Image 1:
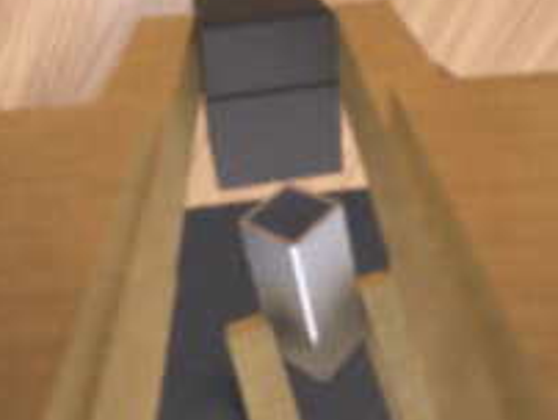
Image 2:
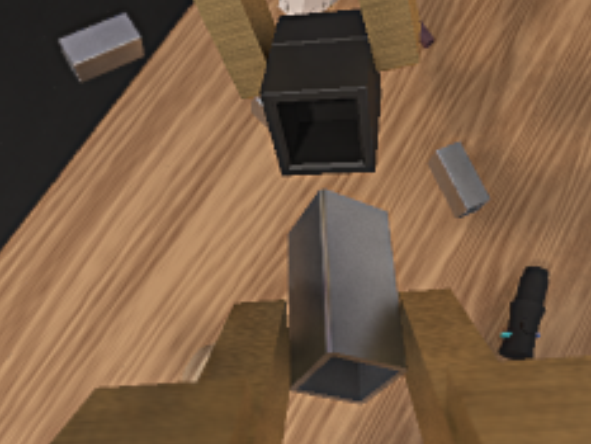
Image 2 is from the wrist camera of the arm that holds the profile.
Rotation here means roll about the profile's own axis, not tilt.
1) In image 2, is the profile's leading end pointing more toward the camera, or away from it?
Away

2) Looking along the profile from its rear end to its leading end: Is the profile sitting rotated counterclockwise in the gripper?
No
